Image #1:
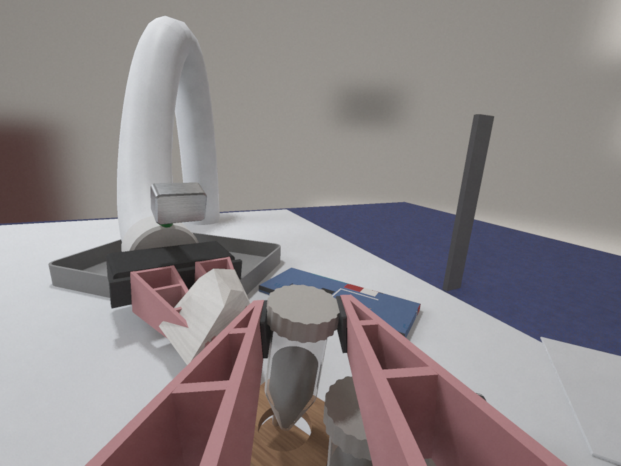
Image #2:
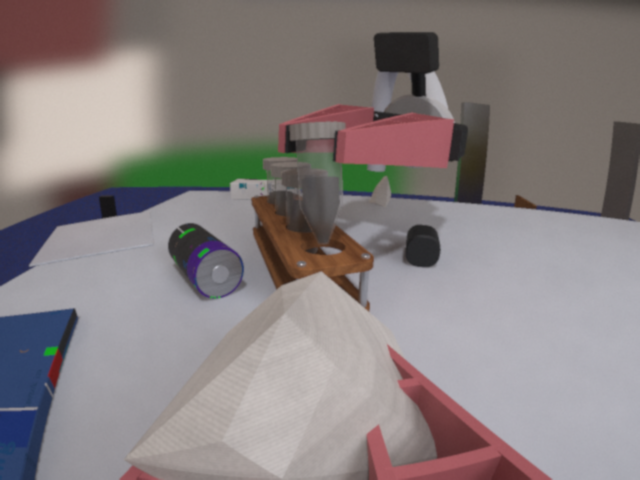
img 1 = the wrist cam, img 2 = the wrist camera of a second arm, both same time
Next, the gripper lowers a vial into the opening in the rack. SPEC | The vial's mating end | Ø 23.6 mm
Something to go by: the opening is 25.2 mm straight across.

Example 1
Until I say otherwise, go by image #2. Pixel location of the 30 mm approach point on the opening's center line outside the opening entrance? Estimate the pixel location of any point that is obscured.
[323, 193]
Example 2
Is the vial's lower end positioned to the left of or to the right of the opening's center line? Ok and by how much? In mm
0 mm
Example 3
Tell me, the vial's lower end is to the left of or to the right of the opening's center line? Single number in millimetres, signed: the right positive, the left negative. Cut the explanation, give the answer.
0
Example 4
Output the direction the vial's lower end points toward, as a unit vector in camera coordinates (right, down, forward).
[0.05, 0.96, 0.26]
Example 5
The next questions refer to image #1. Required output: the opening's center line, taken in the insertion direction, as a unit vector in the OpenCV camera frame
[-0.04, 0.96, 0.28]
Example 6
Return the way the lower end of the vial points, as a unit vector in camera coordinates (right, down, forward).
[-0.14, 0.94, 0.30]
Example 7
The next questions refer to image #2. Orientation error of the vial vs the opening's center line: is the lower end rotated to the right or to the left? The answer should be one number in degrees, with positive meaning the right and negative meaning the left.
3
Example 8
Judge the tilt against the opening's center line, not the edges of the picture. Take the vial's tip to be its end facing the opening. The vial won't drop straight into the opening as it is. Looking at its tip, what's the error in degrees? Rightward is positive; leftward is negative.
+3°
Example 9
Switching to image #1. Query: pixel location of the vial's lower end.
[285, 424]
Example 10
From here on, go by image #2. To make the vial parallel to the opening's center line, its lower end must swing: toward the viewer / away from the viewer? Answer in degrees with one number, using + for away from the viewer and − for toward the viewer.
4
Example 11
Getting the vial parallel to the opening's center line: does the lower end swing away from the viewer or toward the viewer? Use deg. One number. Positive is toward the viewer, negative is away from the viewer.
-4
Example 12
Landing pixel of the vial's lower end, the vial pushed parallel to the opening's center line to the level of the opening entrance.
[323, 245]
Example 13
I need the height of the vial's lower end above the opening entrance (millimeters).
1
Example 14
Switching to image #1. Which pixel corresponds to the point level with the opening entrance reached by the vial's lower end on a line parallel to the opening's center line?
[285, 427]
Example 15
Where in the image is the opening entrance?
[284, 425]
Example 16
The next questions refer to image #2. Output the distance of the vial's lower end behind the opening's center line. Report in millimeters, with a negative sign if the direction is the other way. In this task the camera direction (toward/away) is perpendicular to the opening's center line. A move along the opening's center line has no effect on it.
1
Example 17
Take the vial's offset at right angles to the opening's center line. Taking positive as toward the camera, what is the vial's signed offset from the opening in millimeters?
-1 mm
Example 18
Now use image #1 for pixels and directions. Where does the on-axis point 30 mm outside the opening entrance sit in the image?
[286, 372]
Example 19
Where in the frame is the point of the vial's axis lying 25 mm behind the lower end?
[292, 382]
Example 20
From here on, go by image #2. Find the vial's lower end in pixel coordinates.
[323, 243]
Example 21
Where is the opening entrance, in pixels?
[323, 246]
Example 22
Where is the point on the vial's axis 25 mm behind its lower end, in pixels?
[321, 198]
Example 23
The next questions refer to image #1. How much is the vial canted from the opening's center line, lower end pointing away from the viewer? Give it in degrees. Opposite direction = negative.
2
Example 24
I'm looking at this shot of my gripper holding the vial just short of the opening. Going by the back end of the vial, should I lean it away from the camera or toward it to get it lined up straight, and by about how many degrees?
Away from the camera, 2°
